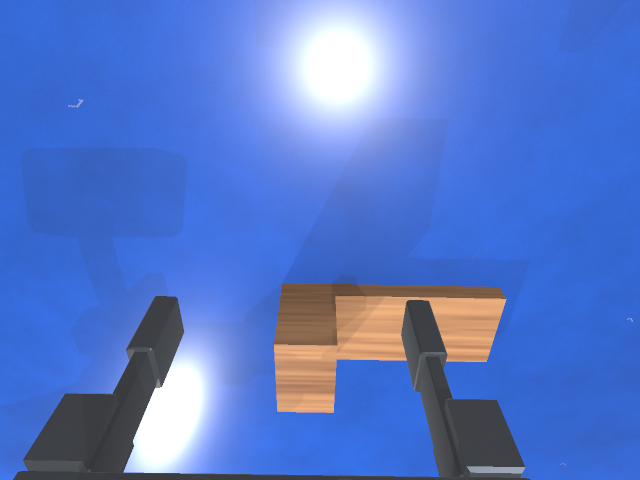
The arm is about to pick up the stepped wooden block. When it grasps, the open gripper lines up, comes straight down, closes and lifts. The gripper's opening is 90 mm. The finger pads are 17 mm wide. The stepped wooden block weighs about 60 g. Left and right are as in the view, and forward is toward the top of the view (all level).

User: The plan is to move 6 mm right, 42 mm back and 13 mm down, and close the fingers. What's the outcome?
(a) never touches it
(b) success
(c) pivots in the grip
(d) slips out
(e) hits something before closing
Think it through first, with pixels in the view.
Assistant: Open fingertips: [217, 363] and [403, 366]
Their height above the table: 37 mm
Way in: clear.
The fingers overlap it by 8 mm from their tips.
Width at the pads: 27 mm
Once gripped, the pads press on it head-on.
Weight: about 60 g
Center of mass: [352, 336], 24 mm horizontally from the middle of where it's gripped
The pads can hold that.
Answer: b
